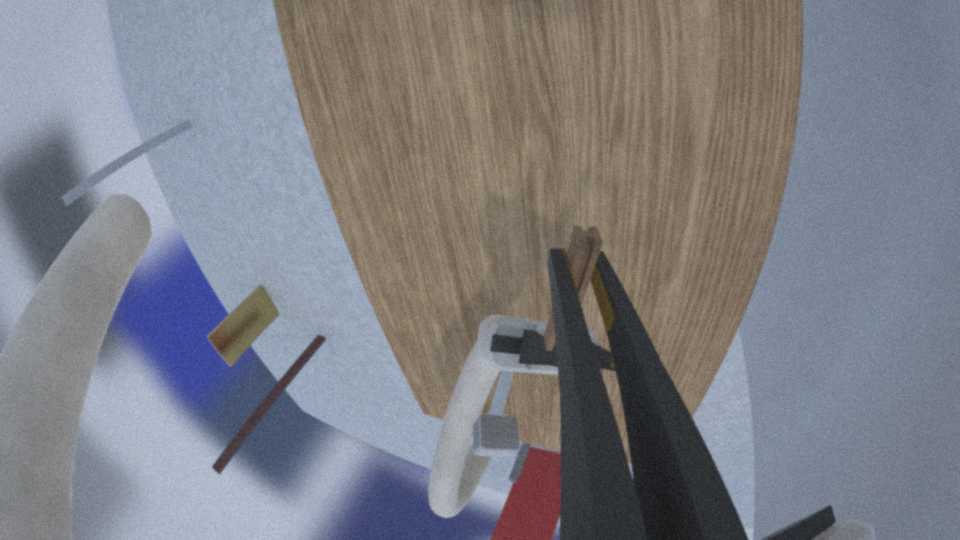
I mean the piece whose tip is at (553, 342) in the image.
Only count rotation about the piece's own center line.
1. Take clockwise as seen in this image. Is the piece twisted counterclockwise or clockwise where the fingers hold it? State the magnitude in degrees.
Counterclockwise, 2°

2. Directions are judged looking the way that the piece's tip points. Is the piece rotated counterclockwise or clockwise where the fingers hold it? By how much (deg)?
Counterclockwise, 2°
